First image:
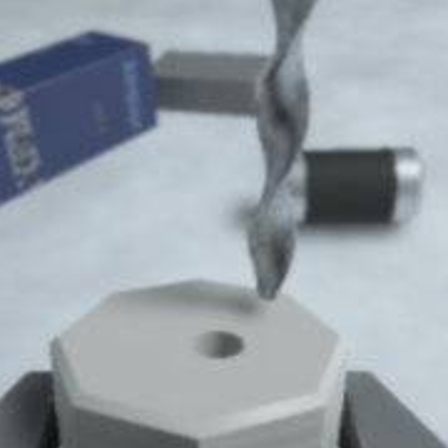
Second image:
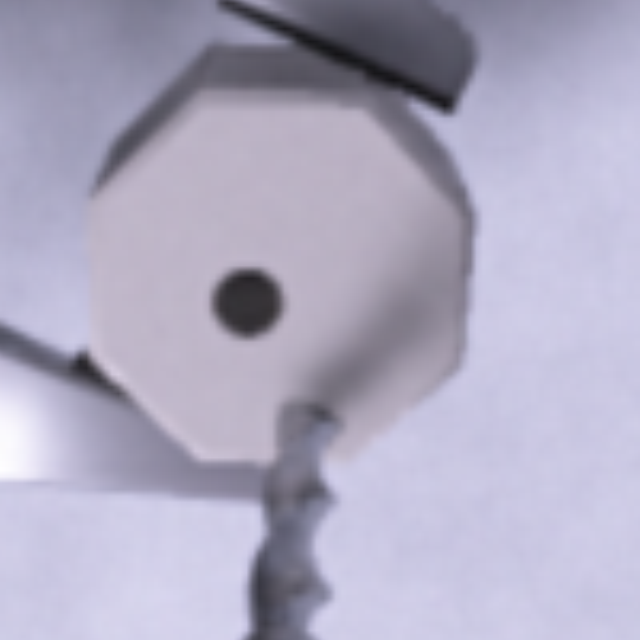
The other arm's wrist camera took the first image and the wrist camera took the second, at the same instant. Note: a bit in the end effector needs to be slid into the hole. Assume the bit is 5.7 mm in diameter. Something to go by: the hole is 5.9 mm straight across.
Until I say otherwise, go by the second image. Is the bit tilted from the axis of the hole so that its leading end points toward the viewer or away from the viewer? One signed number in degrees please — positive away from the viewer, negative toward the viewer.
0

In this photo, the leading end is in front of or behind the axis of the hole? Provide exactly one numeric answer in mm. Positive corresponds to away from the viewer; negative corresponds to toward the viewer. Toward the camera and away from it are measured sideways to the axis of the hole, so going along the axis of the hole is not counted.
9.0

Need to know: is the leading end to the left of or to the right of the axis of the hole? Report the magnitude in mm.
5.1 mm right

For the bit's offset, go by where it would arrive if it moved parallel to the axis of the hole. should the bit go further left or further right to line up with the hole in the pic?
further left

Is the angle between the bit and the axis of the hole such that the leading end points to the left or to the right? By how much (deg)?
4 degrees right

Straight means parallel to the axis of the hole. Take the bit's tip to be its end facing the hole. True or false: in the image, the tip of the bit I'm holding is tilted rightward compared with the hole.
True
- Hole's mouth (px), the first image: (217, 344)
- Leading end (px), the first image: (266, 289)
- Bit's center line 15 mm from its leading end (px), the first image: (277, 167)
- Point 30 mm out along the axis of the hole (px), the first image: (221, 50)
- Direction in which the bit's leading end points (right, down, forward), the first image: [-0.03, 0.89, 0.45]
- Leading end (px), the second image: (311, 418)
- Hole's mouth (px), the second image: (247, 303)
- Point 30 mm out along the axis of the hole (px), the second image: (240, 446)
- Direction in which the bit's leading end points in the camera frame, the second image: [0.08, -0.46, 0.88]
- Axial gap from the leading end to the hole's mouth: 2.7 mm
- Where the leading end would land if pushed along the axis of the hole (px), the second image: (310, 406)
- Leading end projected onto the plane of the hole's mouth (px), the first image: (265, 309)

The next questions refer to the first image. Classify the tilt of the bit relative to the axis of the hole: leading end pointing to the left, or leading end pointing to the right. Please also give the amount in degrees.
2 degrees left

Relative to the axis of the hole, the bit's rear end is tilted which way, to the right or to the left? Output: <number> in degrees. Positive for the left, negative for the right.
-2

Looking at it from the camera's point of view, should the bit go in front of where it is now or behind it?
front

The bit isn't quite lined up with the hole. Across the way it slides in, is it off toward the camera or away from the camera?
away

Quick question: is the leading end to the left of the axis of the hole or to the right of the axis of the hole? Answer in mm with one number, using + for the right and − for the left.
5.4

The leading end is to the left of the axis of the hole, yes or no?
No
